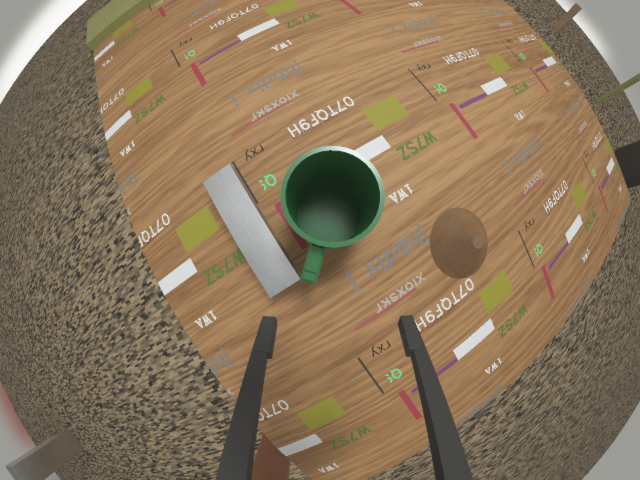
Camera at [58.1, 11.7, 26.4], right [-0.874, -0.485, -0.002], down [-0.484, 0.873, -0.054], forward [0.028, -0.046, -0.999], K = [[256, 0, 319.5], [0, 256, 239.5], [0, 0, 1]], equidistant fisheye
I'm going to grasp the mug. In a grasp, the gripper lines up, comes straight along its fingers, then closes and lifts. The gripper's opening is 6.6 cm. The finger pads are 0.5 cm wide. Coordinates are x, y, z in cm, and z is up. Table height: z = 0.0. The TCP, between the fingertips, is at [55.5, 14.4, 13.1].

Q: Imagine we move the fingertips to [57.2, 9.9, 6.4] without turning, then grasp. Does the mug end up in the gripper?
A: Yes

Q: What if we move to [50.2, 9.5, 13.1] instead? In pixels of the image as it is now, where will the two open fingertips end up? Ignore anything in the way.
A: [407, 288] and [500, 282]

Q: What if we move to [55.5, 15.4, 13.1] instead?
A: [268, 335] and [389, 335]

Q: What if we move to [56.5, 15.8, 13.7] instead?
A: [247, 335] and [372, 337]

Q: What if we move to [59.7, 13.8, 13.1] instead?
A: [217, 271] and [338, 273]
